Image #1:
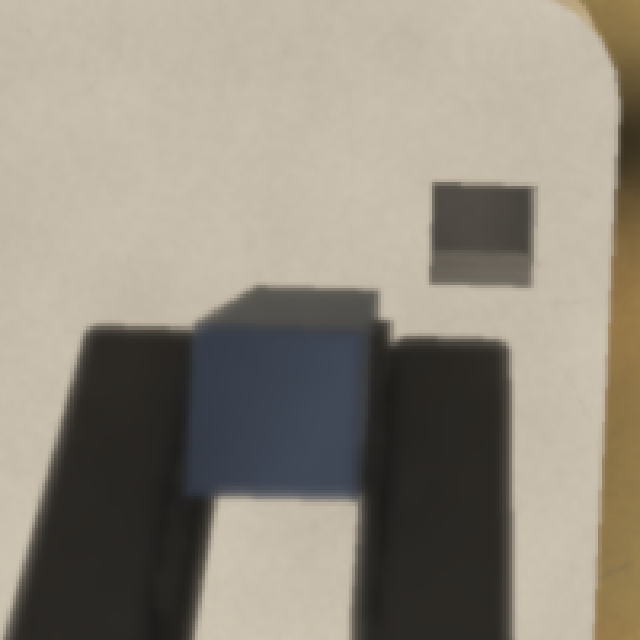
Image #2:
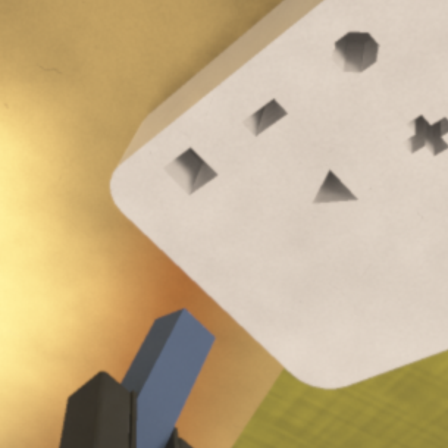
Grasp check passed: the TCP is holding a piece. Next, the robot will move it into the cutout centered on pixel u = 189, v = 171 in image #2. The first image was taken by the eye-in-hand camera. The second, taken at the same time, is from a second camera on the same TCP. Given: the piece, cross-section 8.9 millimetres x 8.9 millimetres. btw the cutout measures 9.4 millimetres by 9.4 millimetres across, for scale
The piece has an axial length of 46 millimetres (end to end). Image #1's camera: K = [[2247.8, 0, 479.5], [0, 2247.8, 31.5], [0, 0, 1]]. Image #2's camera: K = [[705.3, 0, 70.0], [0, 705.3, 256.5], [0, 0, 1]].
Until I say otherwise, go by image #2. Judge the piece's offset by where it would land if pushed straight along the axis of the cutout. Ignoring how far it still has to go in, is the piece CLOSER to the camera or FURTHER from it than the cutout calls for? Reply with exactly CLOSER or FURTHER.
FURTHER
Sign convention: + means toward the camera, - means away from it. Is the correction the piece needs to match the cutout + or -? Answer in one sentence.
The correction is +.
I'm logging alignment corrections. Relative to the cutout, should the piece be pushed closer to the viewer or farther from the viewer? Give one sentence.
It should be pushed closer to the viewer.
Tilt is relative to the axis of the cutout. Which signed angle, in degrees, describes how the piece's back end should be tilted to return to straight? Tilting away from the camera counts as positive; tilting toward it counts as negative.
-10°
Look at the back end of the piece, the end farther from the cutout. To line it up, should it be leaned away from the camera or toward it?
Toward it
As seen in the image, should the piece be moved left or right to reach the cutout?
Left
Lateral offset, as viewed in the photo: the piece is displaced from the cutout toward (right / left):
Right
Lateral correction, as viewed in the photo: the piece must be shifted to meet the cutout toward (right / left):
Left
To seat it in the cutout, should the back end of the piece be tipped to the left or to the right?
right
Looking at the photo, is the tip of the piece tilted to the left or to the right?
To the right.
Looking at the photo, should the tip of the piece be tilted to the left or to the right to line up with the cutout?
To the left.
